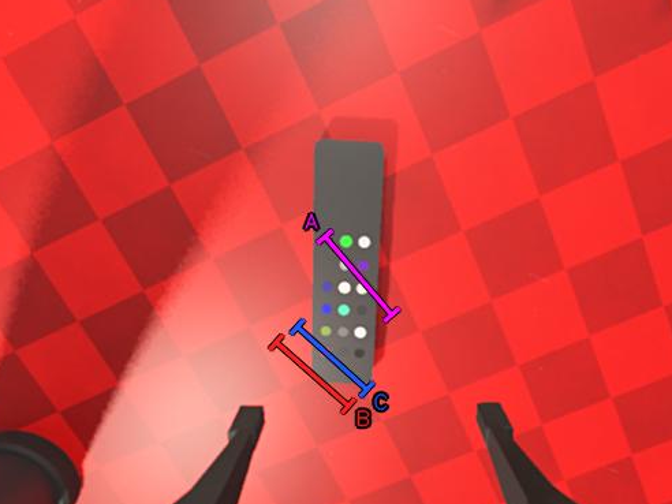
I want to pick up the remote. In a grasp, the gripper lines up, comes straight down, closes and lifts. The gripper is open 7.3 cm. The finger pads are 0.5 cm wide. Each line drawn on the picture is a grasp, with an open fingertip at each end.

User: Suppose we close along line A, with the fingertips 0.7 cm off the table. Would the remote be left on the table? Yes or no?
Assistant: Yes
